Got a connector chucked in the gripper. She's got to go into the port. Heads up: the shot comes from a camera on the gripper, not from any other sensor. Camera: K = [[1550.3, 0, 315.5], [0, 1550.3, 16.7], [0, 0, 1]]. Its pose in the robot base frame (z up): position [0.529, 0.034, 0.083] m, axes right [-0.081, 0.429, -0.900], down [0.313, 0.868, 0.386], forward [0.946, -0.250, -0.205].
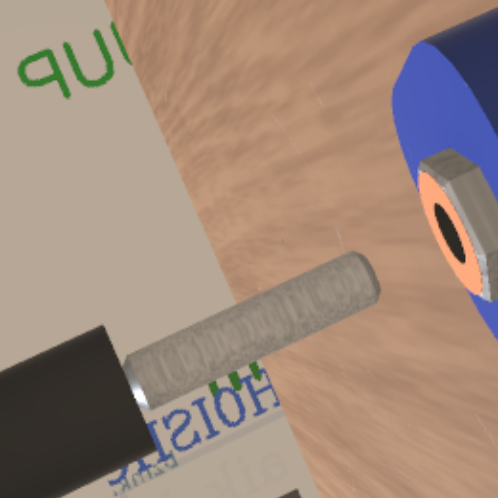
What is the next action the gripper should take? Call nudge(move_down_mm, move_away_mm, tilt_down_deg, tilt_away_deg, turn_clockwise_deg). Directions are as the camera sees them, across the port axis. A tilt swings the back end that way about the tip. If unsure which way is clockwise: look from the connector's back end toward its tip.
nudge(-0.2, 0.1, 0, 0, 0)
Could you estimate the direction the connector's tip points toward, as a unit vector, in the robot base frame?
[0.00, 0.00, -1.00]
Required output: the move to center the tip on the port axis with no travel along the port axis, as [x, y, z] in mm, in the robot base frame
[0.1, -0.2, 0.0]
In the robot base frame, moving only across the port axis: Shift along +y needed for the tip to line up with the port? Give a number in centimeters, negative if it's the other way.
0.0
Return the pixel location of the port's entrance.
[450, 233]
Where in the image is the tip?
[371, 273]
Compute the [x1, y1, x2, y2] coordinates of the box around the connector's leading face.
[362, 255, 380, 292]
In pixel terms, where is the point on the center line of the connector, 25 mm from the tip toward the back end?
[31, 433]
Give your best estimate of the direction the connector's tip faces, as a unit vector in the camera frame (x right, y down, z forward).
[0.90, -0.39, 0.20]
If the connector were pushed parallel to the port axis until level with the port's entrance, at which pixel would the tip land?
[451, 235]
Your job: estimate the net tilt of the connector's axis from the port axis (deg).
0.0 deg
